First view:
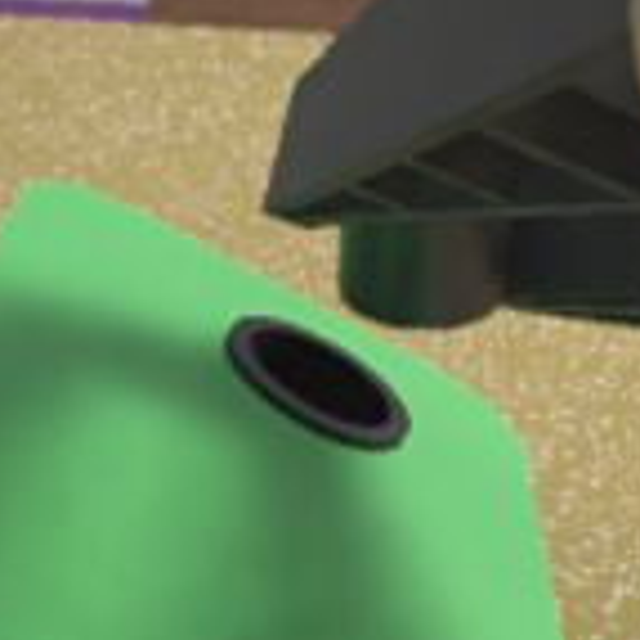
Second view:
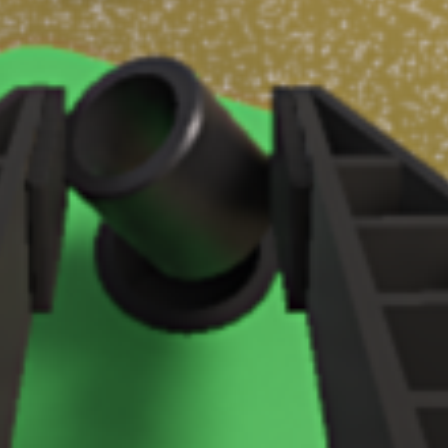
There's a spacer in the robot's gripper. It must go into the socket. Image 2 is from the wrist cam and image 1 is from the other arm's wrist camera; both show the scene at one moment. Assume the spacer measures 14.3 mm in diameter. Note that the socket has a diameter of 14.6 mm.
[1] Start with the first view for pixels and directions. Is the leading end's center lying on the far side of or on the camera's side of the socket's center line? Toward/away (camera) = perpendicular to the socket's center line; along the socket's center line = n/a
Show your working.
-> The first view: leading end at (420, 287), socket at (321, 376)
The second view: leading end at (209, 207), socket at (187, 246)
Let g be the gap along the axis, d the offset away from the first view's camera, and s the offset to the right in the first view
s ≈ 3.3 mm
In the first view it looks 10.8 mm out along the axis: 0.93 g + 0.37 d = 10.8
In the second view it looks 3.5 mm out along the axis: 0.51 g + 0.74 d - 0.45 s = 3.5
Solving: g = 12.3 mm, d = -1.7 mm
Answer: Camera's side

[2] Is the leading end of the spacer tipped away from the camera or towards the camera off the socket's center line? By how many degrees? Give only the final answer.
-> 16° away
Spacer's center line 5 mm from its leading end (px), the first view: (422, 235)
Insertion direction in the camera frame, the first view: [-0.48, 0.81, 0.34]
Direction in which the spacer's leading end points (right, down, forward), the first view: [0.01, 0.86, 0.51]
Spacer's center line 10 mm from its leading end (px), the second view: (153, 151)
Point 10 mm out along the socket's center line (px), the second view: (188, 191)
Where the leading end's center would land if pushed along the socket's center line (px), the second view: (207, 275)
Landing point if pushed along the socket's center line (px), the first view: (349, 402)
